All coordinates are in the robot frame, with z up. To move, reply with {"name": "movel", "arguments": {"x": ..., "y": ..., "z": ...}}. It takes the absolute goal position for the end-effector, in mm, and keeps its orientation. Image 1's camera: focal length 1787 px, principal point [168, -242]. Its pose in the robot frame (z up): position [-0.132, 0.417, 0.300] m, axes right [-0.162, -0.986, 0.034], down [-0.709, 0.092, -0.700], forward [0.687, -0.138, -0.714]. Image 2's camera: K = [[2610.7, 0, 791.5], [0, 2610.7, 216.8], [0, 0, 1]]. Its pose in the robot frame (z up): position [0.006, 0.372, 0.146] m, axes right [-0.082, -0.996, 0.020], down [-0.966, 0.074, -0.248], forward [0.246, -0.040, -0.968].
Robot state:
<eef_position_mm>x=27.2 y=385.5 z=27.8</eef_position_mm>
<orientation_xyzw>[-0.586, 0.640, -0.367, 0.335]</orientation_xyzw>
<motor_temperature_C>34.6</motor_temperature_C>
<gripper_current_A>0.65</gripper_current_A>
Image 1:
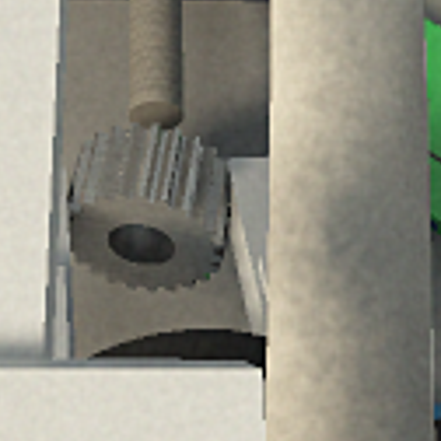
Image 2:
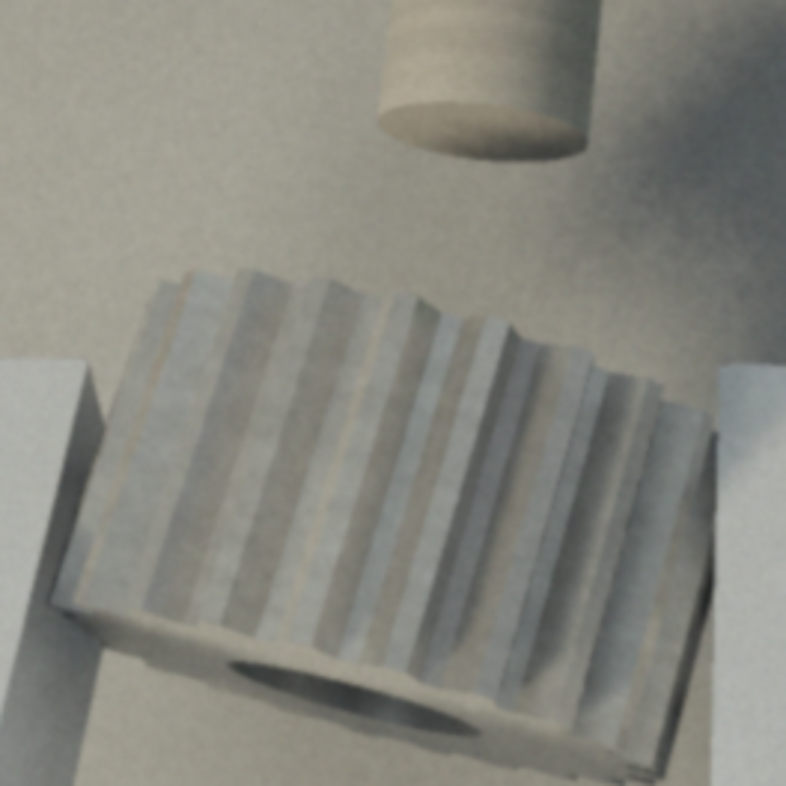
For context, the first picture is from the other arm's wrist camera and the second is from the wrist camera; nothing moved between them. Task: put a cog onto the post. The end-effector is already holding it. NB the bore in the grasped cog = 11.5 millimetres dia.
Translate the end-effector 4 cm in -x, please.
{"name": "movel", "arguments": {"x": -12.8, "y": 385.5, "z": 27.8}}
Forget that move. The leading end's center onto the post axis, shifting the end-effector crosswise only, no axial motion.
{"name": "movel", "arguments": {"x": 27.2, "y": 385.4, "z": 26.7}}
